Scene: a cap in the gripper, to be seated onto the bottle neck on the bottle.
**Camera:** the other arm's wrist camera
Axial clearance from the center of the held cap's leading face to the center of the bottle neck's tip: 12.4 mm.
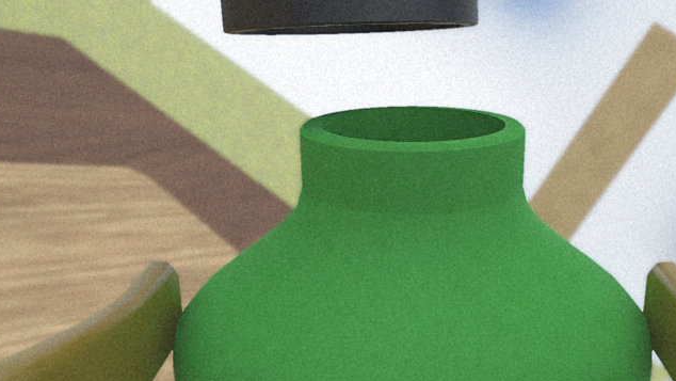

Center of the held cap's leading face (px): (351, 30)
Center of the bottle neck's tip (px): (412, 123)
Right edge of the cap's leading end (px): (477, 25)
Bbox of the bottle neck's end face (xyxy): [303, 105, 521, 145]
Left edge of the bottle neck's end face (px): (303, 123)
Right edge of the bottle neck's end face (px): (520, 122)
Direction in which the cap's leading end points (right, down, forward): [0.03, 0.97, 0.26]
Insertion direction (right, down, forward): [0.00, 0.93, 0.37]
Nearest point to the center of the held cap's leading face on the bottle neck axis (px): (412, 36)
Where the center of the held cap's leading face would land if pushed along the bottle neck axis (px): (353, 109)
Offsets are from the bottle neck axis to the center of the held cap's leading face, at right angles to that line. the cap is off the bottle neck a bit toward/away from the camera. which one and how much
away, 12 mm
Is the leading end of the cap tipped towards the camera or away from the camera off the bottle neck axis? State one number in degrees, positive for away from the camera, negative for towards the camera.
-7
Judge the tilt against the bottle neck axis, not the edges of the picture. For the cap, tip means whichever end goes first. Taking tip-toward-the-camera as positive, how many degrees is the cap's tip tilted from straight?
7 degrees
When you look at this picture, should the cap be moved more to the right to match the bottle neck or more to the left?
right
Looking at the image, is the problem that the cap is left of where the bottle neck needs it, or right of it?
It's left of it.
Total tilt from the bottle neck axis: 7°
